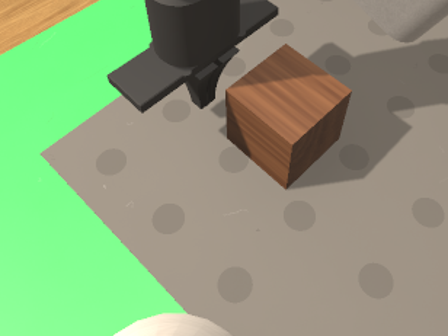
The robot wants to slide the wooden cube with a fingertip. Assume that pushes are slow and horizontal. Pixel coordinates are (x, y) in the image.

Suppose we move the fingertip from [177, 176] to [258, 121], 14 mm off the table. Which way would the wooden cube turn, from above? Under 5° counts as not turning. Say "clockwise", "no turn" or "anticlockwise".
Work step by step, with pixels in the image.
In the image, it goes mostly right.
The center of mass is at [285, 115]. Projected to the push's height, it's at [284, 124].
The push's line passes above the center of mass.
Pushing right, above the center of mass, turns it clockwise.
Answer: clockwise
